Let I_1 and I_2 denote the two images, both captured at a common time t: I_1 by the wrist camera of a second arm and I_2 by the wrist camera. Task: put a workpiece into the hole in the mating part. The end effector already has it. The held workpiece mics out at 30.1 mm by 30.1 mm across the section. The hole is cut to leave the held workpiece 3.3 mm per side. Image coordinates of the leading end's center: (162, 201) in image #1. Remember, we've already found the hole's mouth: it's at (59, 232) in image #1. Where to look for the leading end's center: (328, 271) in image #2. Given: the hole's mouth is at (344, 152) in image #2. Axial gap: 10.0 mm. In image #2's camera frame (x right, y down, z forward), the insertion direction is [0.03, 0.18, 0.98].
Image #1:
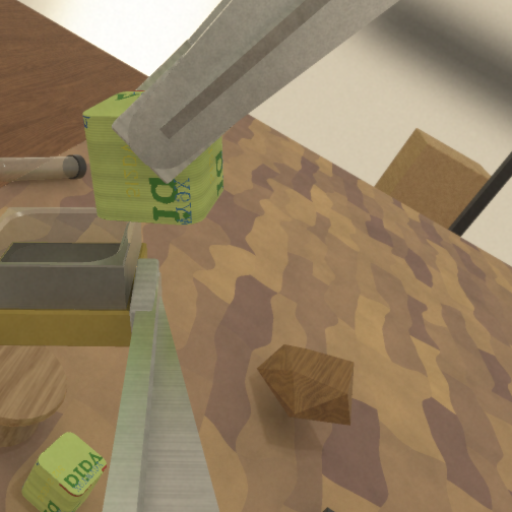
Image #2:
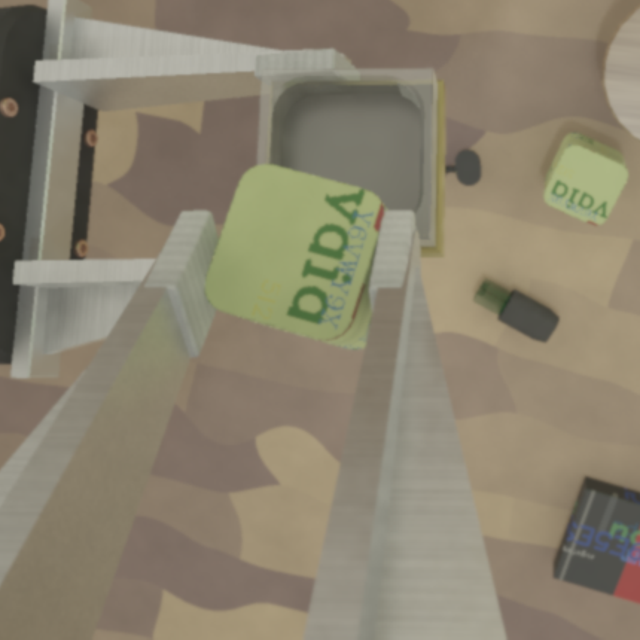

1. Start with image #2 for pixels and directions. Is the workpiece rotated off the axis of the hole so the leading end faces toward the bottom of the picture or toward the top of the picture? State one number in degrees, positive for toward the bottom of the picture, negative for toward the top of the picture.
+3
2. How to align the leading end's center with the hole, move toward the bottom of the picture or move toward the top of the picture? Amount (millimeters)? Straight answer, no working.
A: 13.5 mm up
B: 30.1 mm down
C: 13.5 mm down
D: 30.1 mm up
D
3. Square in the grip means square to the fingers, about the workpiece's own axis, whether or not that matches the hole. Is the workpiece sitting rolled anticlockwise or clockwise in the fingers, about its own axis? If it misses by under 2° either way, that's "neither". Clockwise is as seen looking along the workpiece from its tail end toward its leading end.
Clockwise
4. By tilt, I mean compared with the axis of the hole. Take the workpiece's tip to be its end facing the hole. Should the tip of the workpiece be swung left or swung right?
It should be swung left.
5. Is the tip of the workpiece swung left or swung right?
It's swung right.
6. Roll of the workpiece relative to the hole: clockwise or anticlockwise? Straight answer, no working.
Clockwise
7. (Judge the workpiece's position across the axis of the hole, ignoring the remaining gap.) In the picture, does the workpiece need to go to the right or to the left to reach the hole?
It needs to go to the right.
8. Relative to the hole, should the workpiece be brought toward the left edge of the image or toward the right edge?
It should be brought toward the right edge.
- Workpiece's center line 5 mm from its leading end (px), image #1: (161, 184)
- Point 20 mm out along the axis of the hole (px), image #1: (51, 165)
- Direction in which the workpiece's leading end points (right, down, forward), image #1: [0.06, 0.89, 0.46]
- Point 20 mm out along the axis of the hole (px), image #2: (326, 129)
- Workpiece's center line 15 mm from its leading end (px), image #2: (310, 260)
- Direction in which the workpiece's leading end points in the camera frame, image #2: [0.07, 0.23, 0.97]
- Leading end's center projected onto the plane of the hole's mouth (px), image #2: (337, 276)
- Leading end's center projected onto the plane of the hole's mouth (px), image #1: (163, 234)
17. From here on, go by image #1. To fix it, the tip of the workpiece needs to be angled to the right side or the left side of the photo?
It needs to be angled to the left side.
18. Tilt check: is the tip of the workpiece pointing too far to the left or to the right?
right
